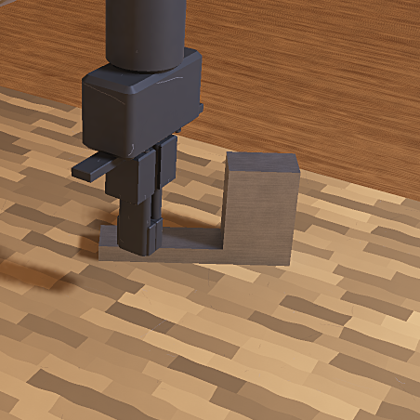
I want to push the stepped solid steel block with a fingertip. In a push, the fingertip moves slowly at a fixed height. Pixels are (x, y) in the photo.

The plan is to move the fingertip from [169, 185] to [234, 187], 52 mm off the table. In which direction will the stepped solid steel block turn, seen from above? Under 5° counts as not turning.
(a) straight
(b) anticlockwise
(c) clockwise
a
